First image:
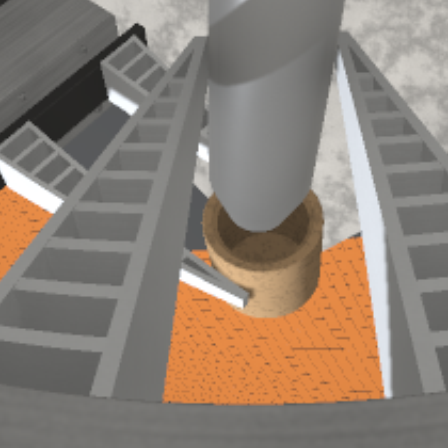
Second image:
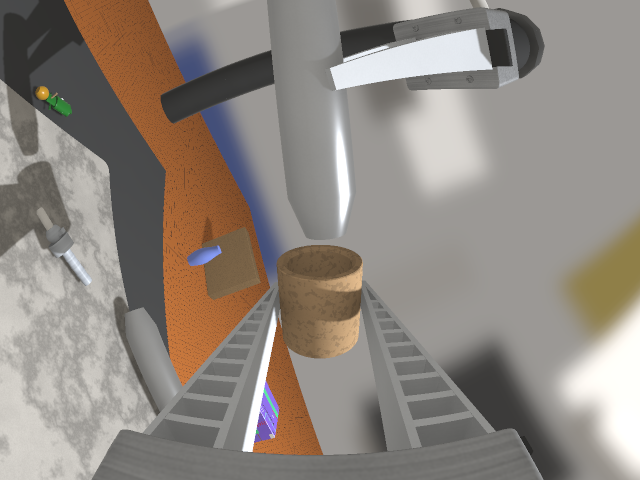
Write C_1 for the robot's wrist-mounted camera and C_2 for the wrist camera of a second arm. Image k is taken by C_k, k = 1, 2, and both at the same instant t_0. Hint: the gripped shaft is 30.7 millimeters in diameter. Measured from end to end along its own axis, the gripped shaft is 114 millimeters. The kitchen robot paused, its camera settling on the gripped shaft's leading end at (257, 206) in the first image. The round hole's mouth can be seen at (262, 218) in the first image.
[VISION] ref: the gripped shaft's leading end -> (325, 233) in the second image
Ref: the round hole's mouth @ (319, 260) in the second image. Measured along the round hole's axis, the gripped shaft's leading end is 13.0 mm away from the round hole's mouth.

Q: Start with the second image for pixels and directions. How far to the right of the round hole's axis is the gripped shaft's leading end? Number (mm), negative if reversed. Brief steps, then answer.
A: Tip at (325, 233), round hole at (319, 260)
Gap along the axis ≈ 13.0 mm
Pushed straight in, it lands at (326, 259)
Its miss has a component of 6.4 px to the right
Scale that way ≈ 2.11 px/mm
Offset = 6.4 / 2.11 = 3.0 mm
So: 3.0

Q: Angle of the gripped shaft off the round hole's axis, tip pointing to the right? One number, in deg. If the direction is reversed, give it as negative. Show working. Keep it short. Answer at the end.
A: Tip at (325, 233)
50 mm back along its center line: (314, 123)
If it were straight, that would be at (324, 122)
The difference has a component of 10.5 px to the left
At about 2.34 px/mm, that's 10.5 / 2.34 = 4.5 mm
Its rear end leans asin(4.5 / 50) = 5° that way, so its tip points to the right
So: 5

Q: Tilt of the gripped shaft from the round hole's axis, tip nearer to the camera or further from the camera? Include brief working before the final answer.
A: If it were straight, the gripped shaft would be seen about 71° from end-on
It's seen about 74° from end-on
Its rear end leans 74 - 71 = 3° further from the camera, so its tip points nearer to the camera
So: Nearer

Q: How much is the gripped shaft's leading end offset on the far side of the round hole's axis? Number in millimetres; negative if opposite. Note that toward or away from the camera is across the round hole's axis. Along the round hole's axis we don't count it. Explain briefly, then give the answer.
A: The second image: tip at (325, 233), round hole at (319, 260)
The first image: tip at (257, 206), round hole at (262, 218)
Let g be the gap along the axis, d the offset away from the second image's camera, and s the offset to the right in the second image
s ≈ 3.0 mm
In the second image it looks 12.2 mm out along the axis: 0.91 g + 0.41 d = 12.2
In the first image it looks 3.9 mm out along the axis: 0.49 g - 0.56 d - 0.67 s = 3.9
Solving: g = 13.0 mm, d = 0.8 mm
So: 0.8
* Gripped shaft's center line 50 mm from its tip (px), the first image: (267, 103)
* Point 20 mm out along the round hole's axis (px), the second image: (319, 219)
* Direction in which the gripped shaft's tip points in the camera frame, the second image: [0.10, 0.95, 0.30]
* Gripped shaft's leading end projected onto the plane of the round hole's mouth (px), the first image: (259, 225)
